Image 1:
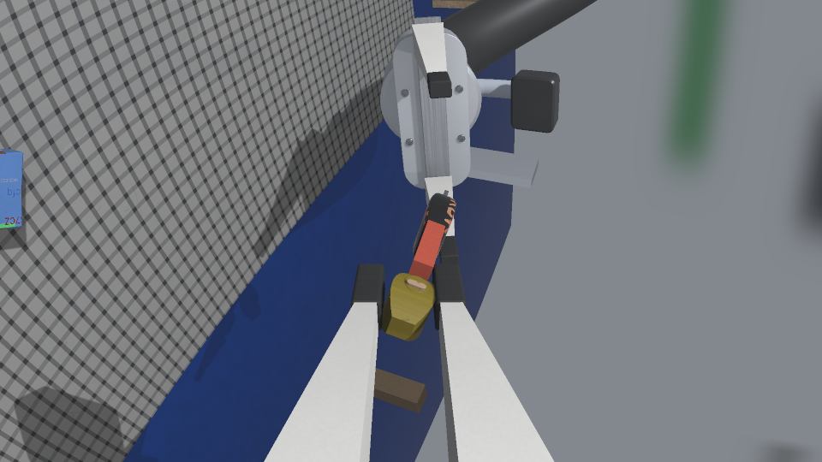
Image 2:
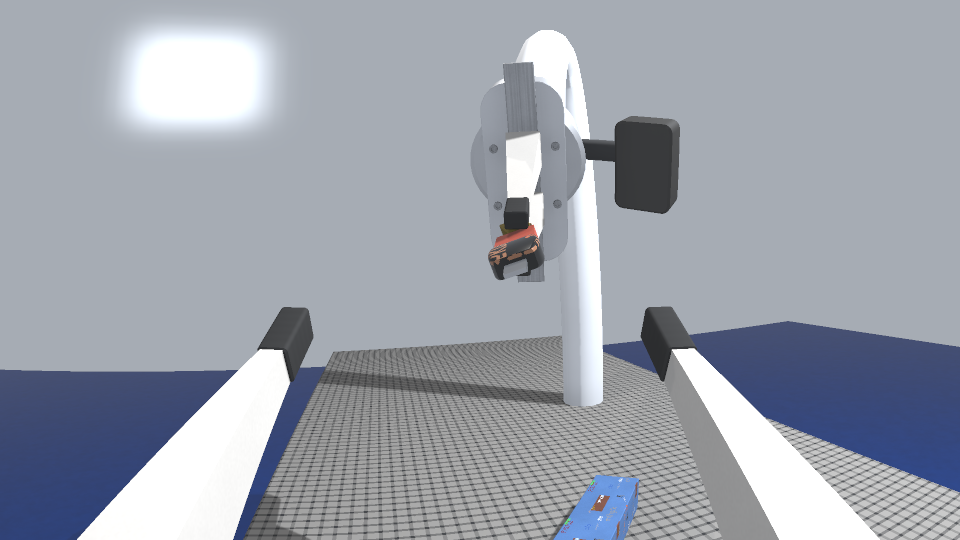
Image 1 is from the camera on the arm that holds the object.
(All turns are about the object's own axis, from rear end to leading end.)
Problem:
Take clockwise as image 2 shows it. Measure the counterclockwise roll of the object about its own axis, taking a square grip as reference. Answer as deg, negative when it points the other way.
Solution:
16.7
